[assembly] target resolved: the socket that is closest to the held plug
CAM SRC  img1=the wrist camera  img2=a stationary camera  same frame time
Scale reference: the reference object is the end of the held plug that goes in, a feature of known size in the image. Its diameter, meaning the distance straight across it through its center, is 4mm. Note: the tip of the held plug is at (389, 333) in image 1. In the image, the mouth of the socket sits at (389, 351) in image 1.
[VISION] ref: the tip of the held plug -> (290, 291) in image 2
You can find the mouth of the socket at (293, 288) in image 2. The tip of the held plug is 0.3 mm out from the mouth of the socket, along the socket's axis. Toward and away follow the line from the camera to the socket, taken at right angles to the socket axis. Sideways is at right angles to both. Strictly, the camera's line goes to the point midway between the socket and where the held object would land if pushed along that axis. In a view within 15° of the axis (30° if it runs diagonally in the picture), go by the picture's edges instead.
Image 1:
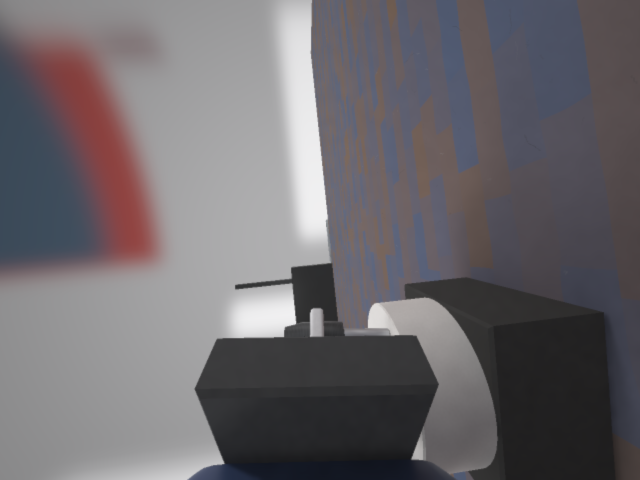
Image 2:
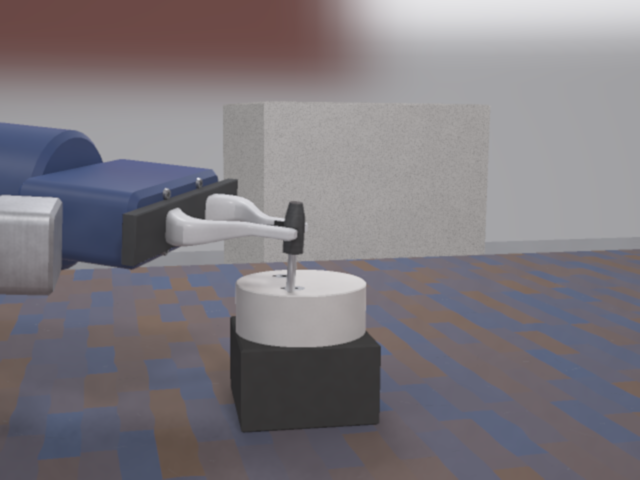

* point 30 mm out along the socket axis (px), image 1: (314, 360)
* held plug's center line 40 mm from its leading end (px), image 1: (285, 335)
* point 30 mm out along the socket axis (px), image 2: (293, 222)
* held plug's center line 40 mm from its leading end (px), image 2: (296, 202)
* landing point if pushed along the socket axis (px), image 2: (290, 292)
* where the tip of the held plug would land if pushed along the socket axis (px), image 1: (390, 333)

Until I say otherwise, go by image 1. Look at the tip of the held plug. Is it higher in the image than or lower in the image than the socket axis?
higher

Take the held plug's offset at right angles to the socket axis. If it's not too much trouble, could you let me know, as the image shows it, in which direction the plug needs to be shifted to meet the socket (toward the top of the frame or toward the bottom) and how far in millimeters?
Toward the bottom of the frame, 6.2 mm

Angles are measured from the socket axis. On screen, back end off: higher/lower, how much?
Higher, 6°

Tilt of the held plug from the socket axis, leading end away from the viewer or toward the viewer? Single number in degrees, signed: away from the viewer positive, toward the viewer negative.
0

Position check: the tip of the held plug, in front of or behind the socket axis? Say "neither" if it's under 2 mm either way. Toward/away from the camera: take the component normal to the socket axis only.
in front

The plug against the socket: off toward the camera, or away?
toward the camera

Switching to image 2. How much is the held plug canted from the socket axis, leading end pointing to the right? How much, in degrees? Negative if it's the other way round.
-3

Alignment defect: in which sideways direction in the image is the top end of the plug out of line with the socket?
Right
